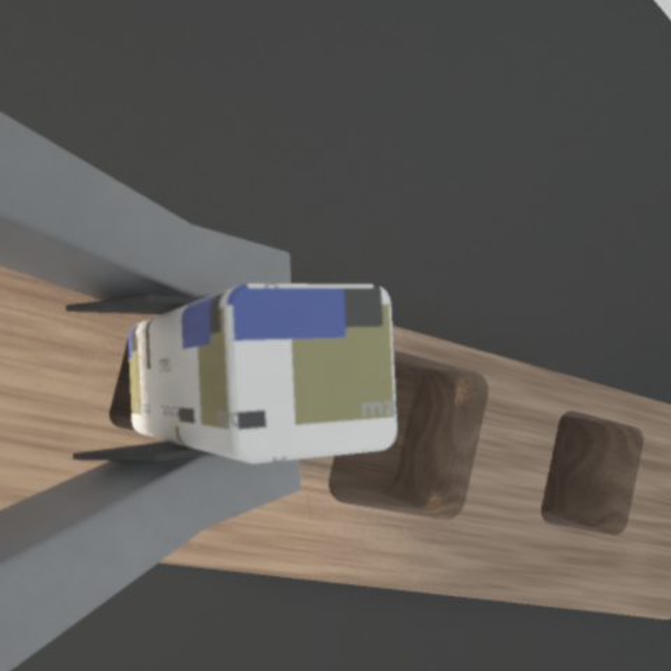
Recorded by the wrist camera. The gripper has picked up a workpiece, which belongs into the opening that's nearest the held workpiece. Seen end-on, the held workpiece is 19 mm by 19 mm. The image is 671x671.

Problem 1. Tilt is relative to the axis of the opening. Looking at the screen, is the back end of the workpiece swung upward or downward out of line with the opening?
upward
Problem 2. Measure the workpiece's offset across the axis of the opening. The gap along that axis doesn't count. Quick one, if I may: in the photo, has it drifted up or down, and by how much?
Up, 2.0 mm
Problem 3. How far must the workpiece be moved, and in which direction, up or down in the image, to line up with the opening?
2.0 mm down
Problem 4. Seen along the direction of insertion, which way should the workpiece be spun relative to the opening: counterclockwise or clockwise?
It should be spun clockwise.
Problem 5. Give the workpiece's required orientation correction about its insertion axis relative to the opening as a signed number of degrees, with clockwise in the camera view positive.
16°
